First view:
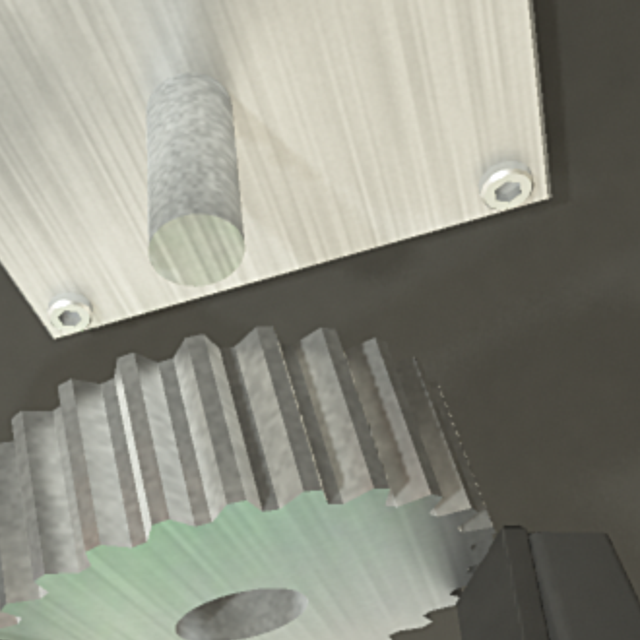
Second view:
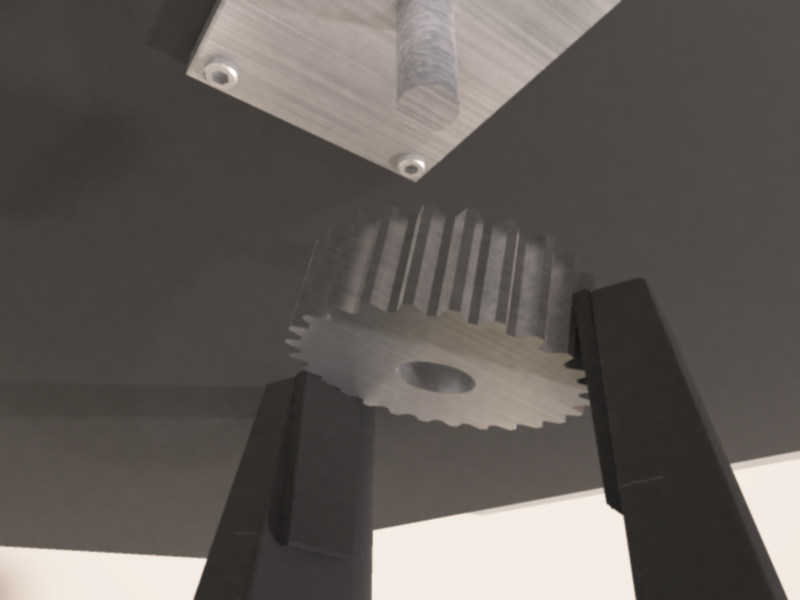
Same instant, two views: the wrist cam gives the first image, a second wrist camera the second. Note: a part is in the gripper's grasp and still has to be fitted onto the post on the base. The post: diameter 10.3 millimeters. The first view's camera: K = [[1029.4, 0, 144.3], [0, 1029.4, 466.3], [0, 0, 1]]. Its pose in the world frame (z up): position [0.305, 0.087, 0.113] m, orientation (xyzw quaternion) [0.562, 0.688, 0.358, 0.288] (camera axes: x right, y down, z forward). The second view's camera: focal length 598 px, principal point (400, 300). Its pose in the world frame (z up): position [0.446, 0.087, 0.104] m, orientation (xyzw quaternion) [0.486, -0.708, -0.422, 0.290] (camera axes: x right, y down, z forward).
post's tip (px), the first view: (196, 251)
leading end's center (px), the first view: (207, 475)
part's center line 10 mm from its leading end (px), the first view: (233, 583)
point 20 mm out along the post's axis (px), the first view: (204, 398)
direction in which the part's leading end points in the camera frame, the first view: [-0.18, -0.86, 0.49]
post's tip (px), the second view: (427, 109)
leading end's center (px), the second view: (450, 293)
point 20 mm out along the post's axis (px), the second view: (430, 209)
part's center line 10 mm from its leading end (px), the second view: (439, 358)
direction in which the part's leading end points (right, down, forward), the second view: [0.20, -0.87, 0.46]
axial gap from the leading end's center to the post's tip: 32.0 mm
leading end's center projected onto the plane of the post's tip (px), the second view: (443, 125)
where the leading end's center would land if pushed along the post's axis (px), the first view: (194, 219)

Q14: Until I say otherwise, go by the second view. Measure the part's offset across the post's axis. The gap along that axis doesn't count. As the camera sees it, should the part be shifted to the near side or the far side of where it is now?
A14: the near side

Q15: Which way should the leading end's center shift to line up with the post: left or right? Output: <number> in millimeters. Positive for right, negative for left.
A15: -2.4

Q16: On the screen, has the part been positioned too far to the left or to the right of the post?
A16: It has been positioned too far to the right.

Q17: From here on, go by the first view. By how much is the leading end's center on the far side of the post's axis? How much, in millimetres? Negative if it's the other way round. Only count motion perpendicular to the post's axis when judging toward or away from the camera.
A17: -4.4

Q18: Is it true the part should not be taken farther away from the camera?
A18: No
